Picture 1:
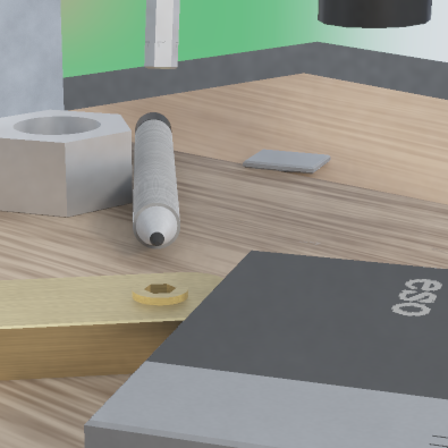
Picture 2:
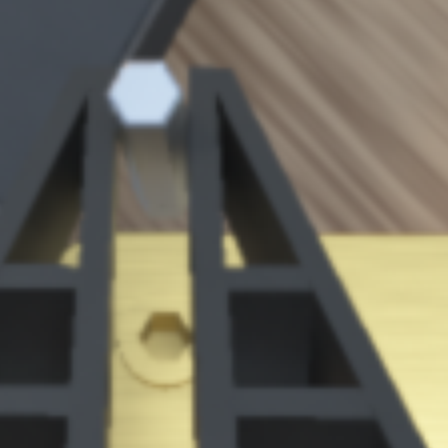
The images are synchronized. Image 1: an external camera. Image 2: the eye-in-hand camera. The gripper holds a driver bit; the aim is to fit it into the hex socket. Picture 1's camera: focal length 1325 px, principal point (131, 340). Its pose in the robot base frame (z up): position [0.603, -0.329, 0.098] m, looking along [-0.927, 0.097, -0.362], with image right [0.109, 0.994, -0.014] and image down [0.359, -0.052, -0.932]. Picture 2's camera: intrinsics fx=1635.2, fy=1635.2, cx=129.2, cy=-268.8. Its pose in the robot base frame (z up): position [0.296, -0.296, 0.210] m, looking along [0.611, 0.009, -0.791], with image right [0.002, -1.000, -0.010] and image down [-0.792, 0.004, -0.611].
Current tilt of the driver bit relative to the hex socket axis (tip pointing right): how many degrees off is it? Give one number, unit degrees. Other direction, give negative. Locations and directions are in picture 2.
+3

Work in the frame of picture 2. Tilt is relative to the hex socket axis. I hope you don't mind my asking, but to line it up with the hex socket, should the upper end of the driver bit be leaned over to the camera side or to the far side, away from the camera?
Far side

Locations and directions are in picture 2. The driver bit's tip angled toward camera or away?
away

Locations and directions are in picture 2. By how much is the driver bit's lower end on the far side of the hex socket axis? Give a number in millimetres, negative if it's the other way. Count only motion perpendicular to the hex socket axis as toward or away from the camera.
+0.6

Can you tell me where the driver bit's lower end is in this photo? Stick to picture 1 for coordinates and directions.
(160, 68)

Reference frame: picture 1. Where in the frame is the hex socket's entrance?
(160, 288)

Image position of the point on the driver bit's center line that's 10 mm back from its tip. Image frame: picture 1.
(162, 13)

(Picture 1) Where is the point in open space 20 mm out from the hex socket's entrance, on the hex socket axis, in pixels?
(159, 190)

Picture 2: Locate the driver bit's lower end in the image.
(165, 190)

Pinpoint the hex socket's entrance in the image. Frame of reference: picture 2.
(165, 336)

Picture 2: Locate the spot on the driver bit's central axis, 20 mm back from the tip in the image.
(153, 134)

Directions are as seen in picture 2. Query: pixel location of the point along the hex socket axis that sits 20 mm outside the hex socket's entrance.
(166, 278)

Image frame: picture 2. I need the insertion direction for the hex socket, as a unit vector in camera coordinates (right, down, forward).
[0.01, 0.61, 0.79]

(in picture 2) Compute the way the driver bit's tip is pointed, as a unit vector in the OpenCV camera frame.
[0.07, 0.49, 0.87]

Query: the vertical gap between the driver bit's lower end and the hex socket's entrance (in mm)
43.2

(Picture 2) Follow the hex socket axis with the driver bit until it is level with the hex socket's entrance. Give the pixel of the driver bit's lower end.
(162, 331)

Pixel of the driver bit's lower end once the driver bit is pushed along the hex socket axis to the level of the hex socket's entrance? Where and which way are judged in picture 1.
(162, 289)
